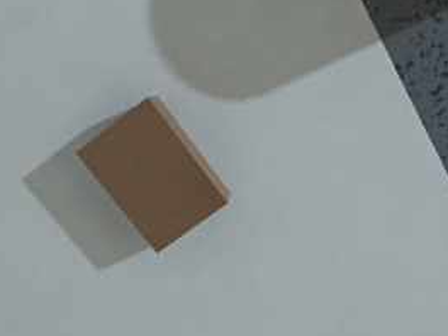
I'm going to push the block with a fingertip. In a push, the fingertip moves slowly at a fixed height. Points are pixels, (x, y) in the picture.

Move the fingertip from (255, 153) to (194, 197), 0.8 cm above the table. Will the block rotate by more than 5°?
Yes.
